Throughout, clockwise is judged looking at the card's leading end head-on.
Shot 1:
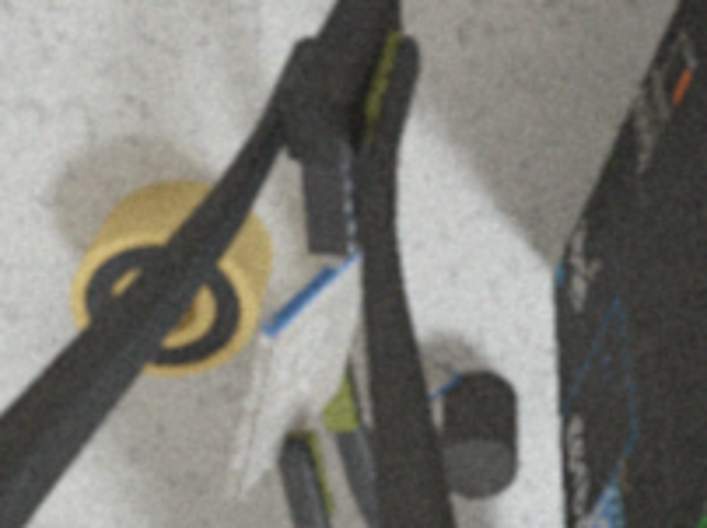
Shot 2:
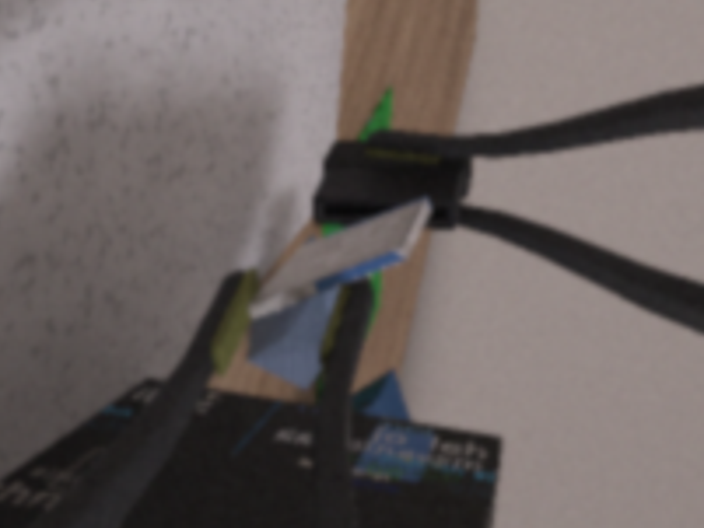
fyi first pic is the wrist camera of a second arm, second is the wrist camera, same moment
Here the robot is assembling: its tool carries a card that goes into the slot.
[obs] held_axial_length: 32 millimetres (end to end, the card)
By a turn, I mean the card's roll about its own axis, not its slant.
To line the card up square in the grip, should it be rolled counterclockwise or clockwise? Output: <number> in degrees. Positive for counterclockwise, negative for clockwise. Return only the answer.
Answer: +23
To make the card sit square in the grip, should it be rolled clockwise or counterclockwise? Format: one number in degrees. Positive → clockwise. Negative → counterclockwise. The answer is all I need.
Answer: -23
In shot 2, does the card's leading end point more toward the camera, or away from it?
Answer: away
